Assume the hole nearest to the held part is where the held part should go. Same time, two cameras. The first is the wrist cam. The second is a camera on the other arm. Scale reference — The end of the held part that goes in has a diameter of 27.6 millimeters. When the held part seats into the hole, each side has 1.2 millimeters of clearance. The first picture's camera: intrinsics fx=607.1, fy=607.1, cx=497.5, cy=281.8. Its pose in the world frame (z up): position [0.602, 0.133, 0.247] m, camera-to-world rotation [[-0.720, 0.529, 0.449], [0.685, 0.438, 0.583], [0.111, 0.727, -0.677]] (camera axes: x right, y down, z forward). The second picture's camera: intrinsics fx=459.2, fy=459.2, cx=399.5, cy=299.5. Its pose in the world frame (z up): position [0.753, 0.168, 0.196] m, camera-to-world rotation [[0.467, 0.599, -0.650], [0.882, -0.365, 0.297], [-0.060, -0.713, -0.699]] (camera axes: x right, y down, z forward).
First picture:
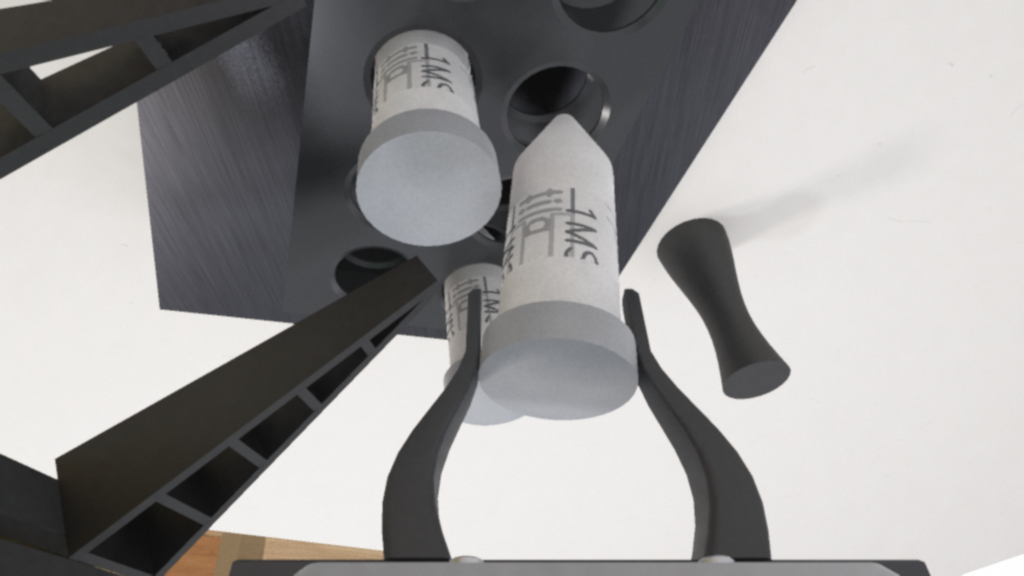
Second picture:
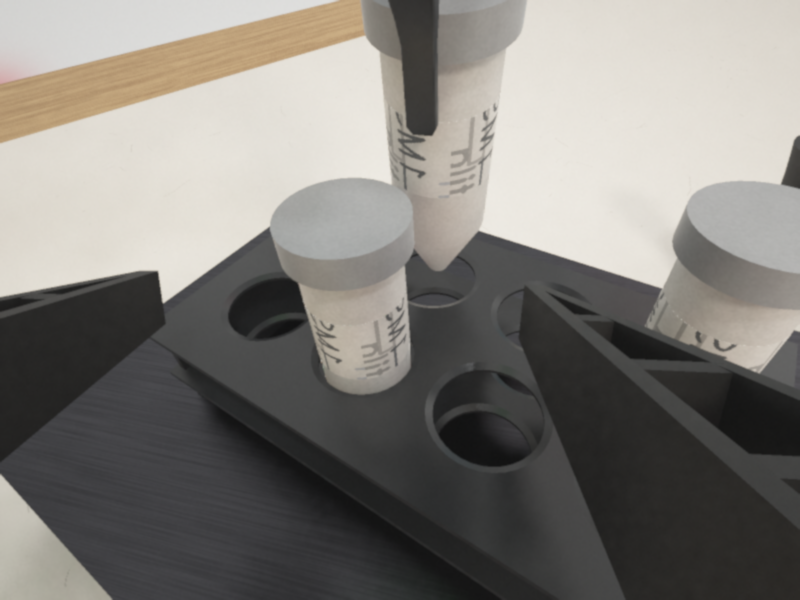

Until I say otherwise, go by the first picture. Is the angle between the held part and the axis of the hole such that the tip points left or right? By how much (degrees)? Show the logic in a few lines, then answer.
Tip at (563, 123)
50 mm back along its center line: (560, 243)
If it were straight, that would be at (601, 234)
The difference has a component of 41.2 px left
At about 4.06 px/mm, that's 41.2 / 4.06 = 10.1 mm
Its rear end leans asin(10.1 / 50) = 12° that way, so its tip points right
Answer: 12° right
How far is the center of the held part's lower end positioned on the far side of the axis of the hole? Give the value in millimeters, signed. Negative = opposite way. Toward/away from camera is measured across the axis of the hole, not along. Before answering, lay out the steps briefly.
The first picture: tip at (563, 123), hole at (555, 113)
The second picture: tip at (437, 263), hole at (433, 274)
Let g be the gap along the axis, d the offset away from the first picture's camera, and s the offset to the right in the first picture
s ≈ 1.4 mm
In the first picture it looks 3.5 mm out along the axis: 0.55 g + 0.83 d - 0.01 s = 3.5
In the second picture it looks 3.9 mm out along the axis: 0.75 g + 0.08 d + 0.66 s = 3.9
Solving: g = 3.8 mm, d = 1.7 mm
Answer: +1.7
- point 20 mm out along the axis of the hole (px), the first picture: (568, 152)
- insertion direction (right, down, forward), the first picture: [-0.11, -0.73, 0.68]
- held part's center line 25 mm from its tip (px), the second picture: (438, 213)
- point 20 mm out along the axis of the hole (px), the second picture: (433, 228)
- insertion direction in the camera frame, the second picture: [0.06, 0.71, 0.70]
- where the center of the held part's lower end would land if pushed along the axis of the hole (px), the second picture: (437, 271)
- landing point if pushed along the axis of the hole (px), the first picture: (561, 116)
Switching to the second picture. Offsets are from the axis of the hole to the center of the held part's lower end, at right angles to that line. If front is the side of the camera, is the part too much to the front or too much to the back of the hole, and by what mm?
Too much to the back, 1.6 mm.
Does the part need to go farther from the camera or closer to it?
Closer to the camera, by 1.6 mm.
